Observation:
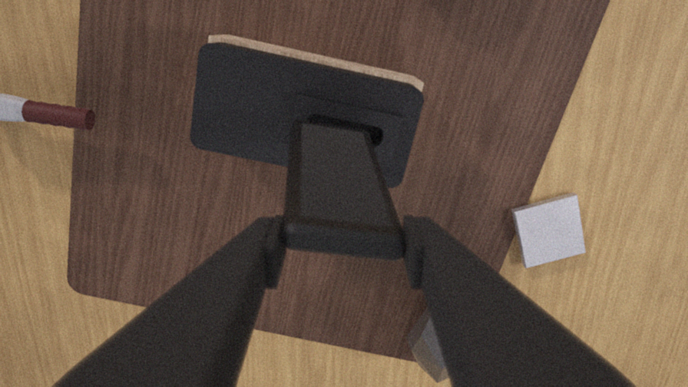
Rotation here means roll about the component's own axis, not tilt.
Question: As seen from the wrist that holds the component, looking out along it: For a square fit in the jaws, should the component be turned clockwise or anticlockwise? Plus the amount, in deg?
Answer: 11° anticlockwise

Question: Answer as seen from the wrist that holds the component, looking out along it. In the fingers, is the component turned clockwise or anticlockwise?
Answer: clockwise

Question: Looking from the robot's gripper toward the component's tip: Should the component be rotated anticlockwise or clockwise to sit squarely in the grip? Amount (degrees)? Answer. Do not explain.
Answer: 11° anticlockwise

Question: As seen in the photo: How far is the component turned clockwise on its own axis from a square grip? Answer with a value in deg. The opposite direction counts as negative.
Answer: +11
